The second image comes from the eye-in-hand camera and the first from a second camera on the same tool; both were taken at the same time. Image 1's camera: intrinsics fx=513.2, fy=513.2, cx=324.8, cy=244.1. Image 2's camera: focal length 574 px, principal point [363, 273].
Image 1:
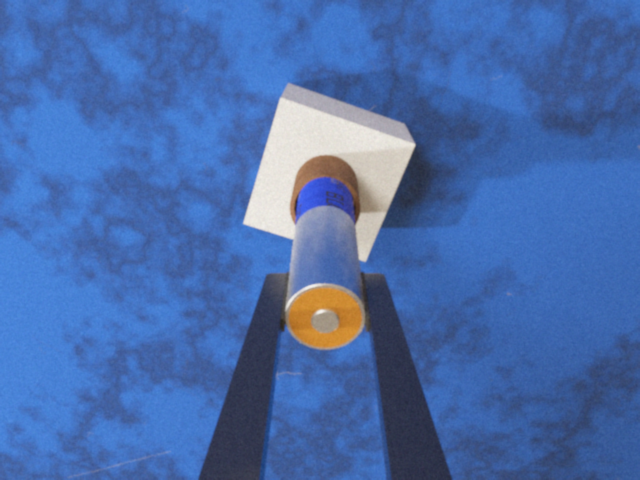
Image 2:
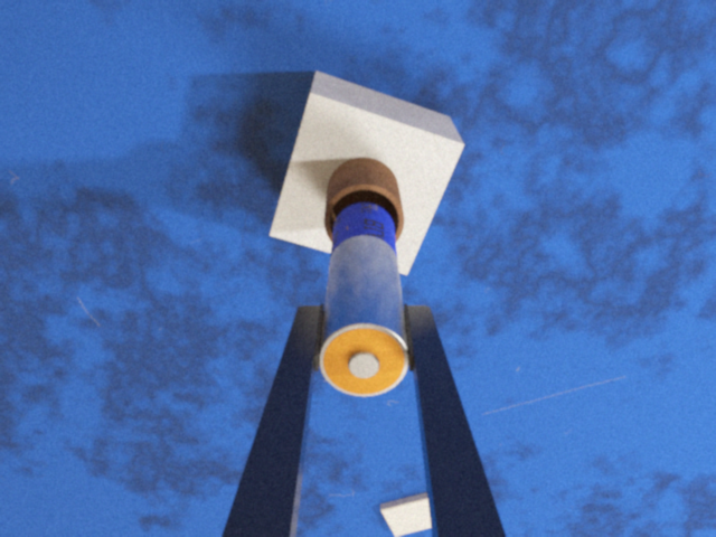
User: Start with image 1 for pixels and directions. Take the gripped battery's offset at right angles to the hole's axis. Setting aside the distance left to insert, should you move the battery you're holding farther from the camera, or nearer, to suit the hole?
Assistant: Farther

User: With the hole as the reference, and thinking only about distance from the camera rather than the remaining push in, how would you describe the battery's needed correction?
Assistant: Further from the camera

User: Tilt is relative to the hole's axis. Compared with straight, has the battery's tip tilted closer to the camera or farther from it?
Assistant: Closer to the camera.

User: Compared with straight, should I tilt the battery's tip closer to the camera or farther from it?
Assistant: Farther from the camera.

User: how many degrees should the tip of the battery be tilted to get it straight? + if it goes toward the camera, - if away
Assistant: -2.2°
